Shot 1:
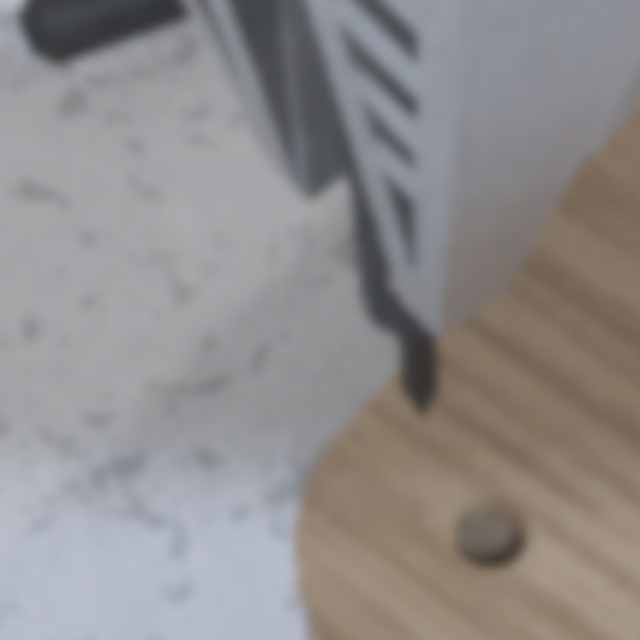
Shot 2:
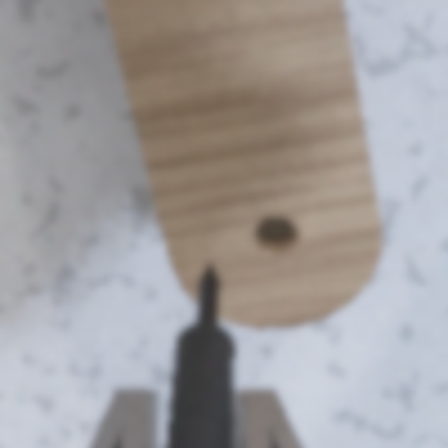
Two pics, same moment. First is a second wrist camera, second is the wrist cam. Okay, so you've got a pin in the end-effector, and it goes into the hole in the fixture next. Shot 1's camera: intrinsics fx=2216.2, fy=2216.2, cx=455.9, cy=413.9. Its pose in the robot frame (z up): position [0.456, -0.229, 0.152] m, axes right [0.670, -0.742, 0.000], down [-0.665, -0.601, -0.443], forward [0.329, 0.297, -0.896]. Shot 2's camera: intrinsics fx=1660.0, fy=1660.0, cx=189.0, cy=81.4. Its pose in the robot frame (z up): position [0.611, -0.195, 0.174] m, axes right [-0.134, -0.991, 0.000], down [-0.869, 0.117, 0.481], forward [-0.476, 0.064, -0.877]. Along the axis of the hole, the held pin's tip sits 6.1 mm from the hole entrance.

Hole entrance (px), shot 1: (490, 532)
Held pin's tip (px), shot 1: (422, 414)
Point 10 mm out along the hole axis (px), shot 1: (492, 471)
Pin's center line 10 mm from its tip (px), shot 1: (417, 338)
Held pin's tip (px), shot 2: (210, 263)
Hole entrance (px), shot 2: (275, 235)
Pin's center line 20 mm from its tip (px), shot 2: (203, 372)
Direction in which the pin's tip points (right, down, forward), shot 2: [0.05, -0.47, 0.88]
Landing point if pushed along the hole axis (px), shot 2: (210, 233)
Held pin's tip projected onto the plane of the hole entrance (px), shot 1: (424, 453)
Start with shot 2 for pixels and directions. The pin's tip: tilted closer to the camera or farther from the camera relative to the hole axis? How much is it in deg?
0.9 degrees farther
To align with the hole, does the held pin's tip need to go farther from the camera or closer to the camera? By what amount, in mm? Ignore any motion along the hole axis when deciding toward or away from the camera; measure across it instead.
0.8 mm farther
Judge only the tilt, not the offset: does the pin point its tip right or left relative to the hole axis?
Right
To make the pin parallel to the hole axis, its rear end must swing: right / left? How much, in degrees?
2.8 degrees right
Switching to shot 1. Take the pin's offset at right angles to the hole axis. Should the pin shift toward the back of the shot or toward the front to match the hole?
Toward the front
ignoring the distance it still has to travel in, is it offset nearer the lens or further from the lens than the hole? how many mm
further from the lens, 6.1 mm
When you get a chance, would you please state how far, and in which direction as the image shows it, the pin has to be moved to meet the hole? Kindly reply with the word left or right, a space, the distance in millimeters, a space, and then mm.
right 4.6 mm
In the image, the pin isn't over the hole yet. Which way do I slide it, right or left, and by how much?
Right, 4.6 mm
